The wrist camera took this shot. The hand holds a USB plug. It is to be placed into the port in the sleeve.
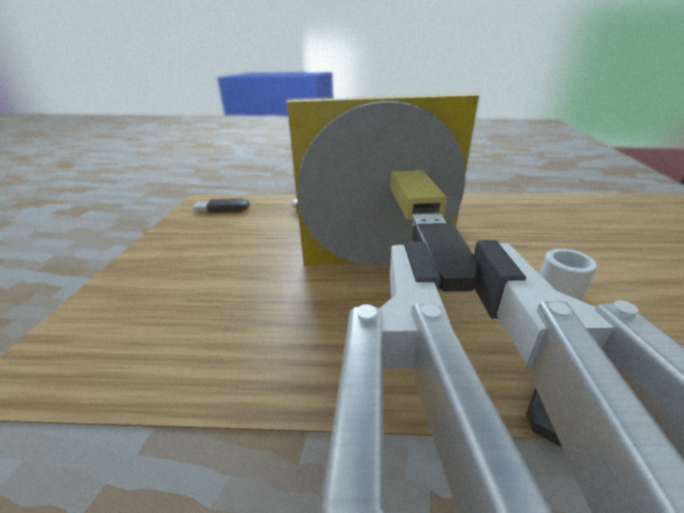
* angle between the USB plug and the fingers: 0°
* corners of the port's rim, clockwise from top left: [413, 203], [440, 202], [439, 212], [412, 214]
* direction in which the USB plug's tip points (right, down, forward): [0.00, -0.53, 0.85]

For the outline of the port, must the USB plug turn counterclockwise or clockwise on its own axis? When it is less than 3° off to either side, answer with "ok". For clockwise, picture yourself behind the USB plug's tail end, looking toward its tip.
ok
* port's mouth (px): [426, 208]
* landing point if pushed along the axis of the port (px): [418, 206]

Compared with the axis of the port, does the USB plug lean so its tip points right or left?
right
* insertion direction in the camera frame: [-0.06, -0.53, 0.85]
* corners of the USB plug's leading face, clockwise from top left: [412, 214], [441, 213], [439, 223], [411, 224]
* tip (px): [426, 219]
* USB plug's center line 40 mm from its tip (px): [452, 272]

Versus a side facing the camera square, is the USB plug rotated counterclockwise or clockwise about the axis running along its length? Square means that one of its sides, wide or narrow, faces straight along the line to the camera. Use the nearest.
clockwise
